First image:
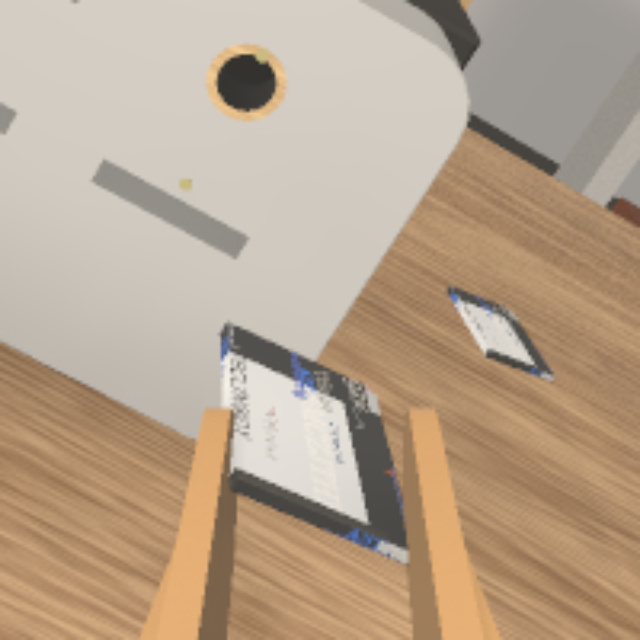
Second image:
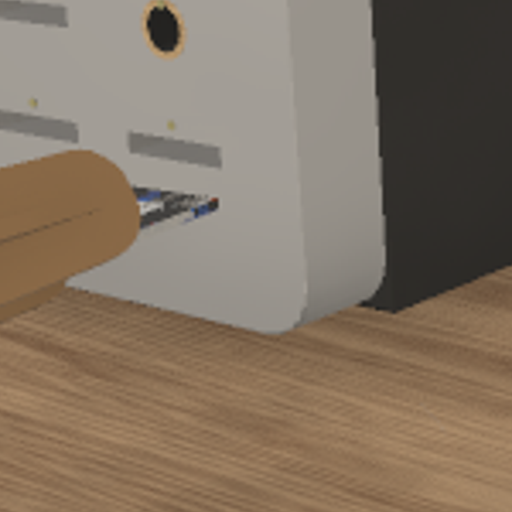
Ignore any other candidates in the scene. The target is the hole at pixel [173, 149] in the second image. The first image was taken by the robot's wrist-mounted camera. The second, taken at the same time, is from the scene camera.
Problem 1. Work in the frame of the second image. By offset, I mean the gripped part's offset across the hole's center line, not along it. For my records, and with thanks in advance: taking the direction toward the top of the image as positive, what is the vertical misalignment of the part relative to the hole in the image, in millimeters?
-8.1 mm

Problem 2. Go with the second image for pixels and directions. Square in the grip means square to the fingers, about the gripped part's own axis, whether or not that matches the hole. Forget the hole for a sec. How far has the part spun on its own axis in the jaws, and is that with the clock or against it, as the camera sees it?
31 degrees with the clock

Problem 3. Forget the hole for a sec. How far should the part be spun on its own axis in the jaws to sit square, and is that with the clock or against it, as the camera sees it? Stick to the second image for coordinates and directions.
31 degrees against the clock

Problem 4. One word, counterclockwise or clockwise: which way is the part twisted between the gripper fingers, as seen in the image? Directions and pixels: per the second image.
clockwise

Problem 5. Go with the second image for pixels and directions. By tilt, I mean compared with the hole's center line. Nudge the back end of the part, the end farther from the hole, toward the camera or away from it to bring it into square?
Away from it

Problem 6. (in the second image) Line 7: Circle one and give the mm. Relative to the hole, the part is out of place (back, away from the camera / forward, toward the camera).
Forward, toward the camera, 22.6 mm

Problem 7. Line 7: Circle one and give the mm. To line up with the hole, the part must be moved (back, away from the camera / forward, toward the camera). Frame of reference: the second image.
Back, away from the camera, 22.6 mm

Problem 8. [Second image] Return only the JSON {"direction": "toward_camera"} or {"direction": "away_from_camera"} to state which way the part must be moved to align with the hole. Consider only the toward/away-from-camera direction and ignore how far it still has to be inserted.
{"direction": "away_from_camera"}
